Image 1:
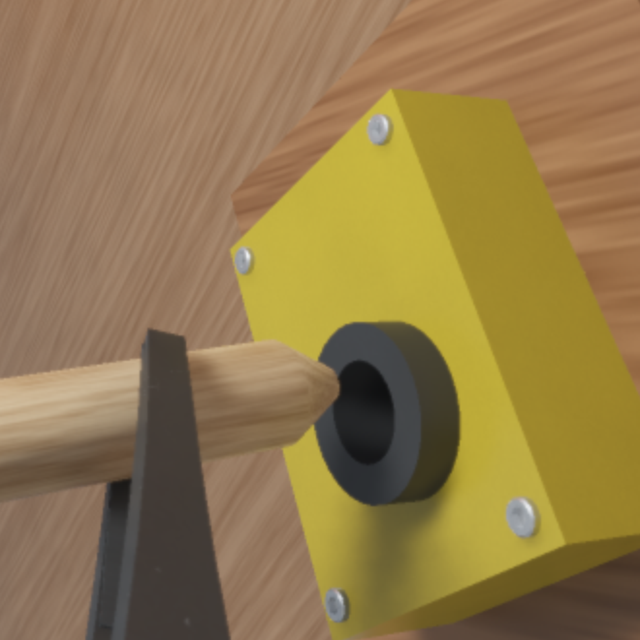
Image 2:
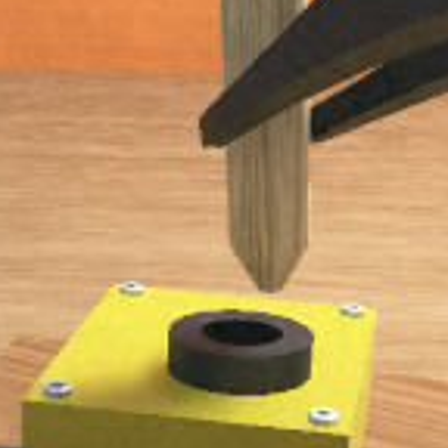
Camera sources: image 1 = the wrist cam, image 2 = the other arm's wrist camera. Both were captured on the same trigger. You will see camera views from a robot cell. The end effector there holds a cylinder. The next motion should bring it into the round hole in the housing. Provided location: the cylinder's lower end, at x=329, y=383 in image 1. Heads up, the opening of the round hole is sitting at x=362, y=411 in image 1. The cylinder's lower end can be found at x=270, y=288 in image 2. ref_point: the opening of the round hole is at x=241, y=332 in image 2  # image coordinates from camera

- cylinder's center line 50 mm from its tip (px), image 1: x=47, y=432
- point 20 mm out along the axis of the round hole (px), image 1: x=264, y=418
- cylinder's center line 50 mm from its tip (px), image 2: x=265, y=46
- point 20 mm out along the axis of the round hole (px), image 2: x=246, y=238
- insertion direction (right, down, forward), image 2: [-0.05, 0.93, 0.35]
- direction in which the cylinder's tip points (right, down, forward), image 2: [0.04, 0.91, 0.41]
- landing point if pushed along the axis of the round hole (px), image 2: x=267, y=329
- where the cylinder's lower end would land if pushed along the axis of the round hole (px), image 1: x=373, y=381
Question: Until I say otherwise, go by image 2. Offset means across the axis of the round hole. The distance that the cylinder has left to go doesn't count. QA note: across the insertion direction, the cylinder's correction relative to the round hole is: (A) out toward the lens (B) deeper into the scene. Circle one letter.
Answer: A
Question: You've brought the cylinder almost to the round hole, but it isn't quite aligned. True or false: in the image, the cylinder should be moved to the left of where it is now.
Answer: True
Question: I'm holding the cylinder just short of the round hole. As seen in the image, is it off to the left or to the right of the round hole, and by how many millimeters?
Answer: To the right, 5.5 mm
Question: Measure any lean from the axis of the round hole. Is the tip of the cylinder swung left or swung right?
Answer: It's swung right.
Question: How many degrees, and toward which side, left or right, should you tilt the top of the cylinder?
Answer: 5 degrees, right
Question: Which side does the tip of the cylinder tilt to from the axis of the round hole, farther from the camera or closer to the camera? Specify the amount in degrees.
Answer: farther, 4°
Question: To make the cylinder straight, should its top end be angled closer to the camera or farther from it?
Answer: It should be angled farther from the camera.
